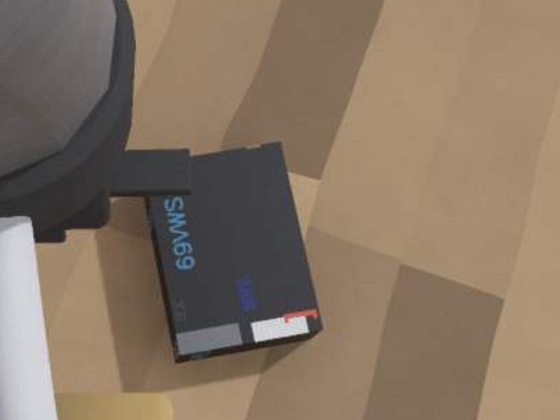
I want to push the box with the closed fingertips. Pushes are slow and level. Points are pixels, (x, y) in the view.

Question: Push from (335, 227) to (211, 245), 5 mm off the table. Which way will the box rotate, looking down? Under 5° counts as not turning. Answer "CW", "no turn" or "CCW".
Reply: CCW
